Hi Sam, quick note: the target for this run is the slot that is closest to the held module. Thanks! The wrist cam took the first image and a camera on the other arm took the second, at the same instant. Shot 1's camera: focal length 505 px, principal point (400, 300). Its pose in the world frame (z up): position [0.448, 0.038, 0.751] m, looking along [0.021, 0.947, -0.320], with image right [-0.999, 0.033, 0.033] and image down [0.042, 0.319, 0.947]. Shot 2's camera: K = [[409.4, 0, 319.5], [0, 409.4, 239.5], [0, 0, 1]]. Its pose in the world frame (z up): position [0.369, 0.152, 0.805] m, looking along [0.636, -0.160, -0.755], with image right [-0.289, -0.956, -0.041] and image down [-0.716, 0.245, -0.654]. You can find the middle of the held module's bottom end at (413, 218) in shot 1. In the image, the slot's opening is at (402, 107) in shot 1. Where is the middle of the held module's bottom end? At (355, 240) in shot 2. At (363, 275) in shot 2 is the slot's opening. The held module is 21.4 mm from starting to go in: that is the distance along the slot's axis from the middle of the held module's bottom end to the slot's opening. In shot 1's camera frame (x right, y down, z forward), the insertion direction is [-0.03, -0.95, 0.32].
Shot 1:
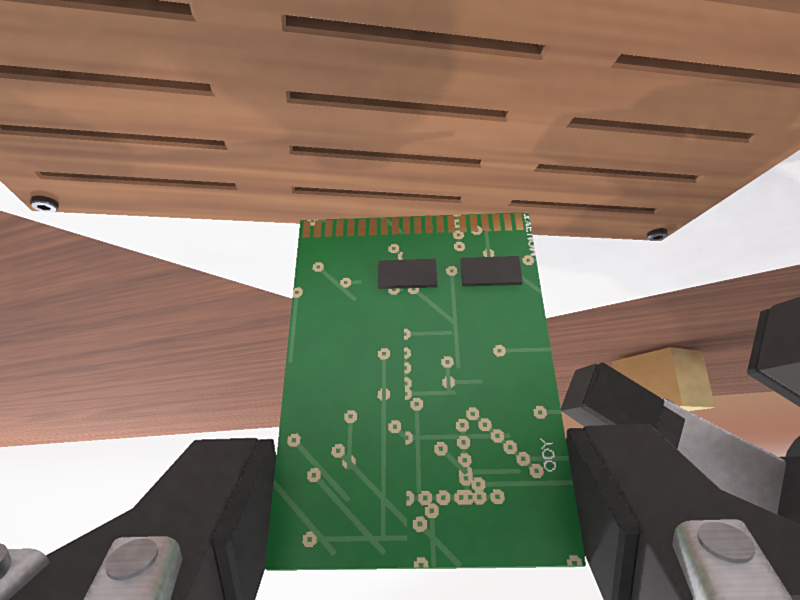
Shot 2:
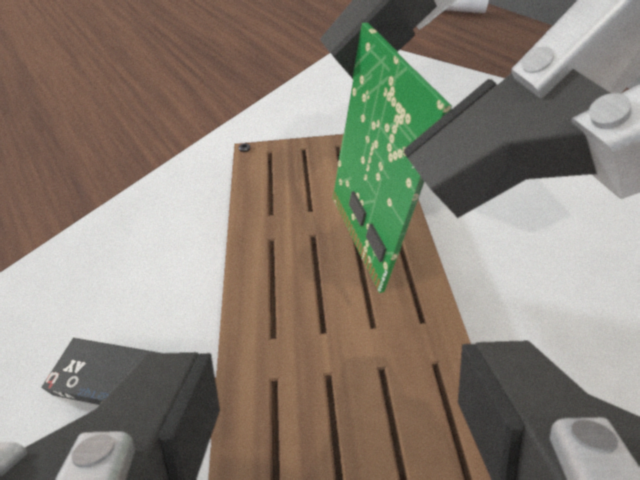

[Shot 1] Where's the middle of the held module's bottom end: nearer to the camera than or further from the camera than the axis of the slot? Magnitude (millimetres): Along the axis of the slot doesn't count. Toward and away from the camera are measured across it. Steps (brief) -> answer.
Shot 1: leading end at (413, 218), slot at (402, 107)
Shot 2: leading end at (355, 240), slot at (363, 275)
Let g be the gap along the axis, d the offset away from shot 1's camera, and s the offset to the right in shot 1
s ≈ 1.1 mm
In shot 1 it looks 19.0 mm out along the axis: 0.77 g + 0.64 d = 19.0
In shot 2 it looks -3.0 mm across the axis (right is positive): -0.91 d + 0.41 s = -3.0
Solving: g = 21.5 mm, d = 3.8 mm
So: further, 3.8 mm
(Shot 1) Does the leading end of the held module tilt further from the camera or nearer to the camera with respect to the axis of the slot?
further
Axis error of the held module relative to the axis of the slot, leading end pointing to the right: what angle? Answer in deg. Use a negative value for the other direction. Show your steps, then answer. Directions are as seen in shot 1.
Leading end at (413, 218)
50 mm back along its center line: (422, 515)
If it were straight, that would be at (427, 515)
The difference has a component of 5.3 px to the left
At about 6.98 px/mm, that's 5.3 / 6.98 = 0.8 mm
Its rear end leans asin(0.8 / 50) = 1° that way, so its leading end points to the right
So: 1
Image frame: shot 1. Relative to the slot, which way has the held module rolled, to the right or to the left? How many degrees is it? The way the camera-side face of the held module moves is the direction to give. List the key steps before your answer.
Across its leading end, its midline runs from (302, 222) to (526, 214)
Matched to the slot, that would run from (299, 207) to (520, 228)
So it's rolled about 12° to the left
So: left, 12°
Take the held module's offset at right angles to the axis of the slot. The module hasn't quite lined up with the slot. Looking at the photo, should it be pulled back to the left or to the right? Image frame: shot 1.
It should be pulled back to the left.
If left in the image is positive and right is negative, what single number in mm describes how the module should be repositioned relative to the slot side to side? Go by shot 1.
+1.1 mm
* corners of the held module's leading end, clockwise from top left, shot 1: (301, 219), (527, 211), (526, 216), (302, 224)
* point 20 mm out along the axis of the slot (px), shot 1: (406, 201)
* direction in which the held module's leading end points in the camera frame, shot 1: [-0.01, -0.88, 0.47]
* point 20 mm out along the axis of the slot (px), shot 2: (365, 238)
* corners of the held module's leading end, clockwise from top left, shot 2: (332, 199), (337, 198), (384, 292), (379, 293)
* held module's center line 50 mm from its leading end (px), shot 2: (393, 86)
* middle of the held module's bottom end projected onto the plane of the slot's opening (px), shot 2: (354, 280)
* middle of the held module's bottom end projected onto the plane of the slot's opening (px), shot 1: (409, 120)
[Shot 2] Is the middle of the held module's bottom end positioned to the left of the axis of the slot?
yes
